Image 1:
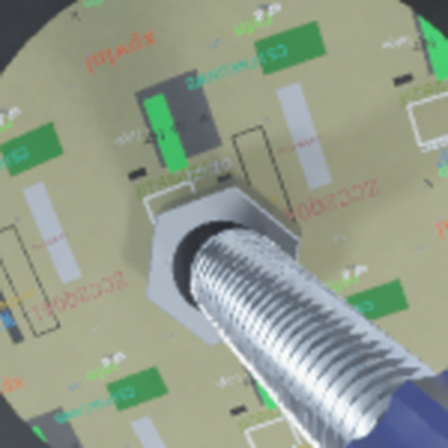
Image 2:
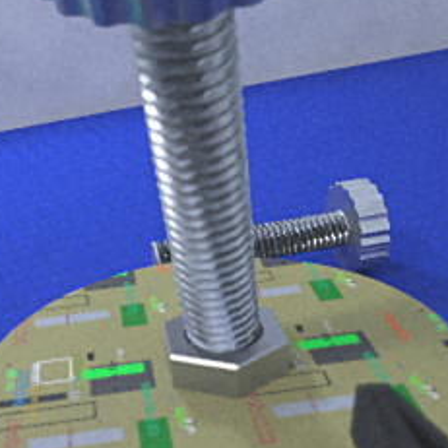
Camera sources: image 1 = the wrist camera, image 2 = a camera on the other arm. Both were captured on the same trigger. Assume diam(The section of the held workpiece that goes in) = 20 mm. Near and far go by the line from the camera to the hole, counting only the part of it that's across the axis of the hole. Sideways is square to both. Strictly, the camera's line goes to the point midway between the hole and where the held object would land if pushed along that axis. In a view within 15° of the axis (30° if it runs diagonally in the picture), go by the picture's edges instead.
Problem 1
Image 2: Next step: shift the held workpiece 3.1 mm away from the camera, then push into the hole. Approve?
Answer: Not yet. Tilt the held workpiece's back end 3° right and 21° away from the camera, pivoting on its tip. Then make that move, and slide it straight in.
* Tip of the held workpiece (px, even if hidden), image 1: [234, 273]
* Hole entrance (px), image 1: [221, 269]
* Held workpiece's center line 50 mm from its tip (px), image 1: [324, 362]
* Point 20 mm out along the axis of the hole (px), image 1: [212, 303]
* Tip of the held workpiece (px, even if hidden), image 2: [222, 324]
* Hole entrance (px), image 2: [223, 331]
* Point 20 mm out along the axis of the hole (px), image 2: [219, 264]
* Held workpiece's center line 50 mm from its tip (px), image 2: [203, 181]
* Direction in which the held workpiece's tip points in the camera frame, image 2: [0.14, 0.66, 0.73]
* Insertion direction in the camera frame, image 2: [0.09, 0.89, 0.45]
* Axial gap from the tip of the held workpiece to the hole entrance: 3.8 mm
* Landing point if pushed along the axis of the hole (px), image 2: [223, 337]
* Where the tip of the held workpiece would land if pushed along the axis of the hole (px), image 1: [235, 267]

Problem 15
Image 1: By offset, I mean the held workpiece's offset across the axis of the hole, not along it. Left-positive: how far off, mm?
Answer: -2.9 mm
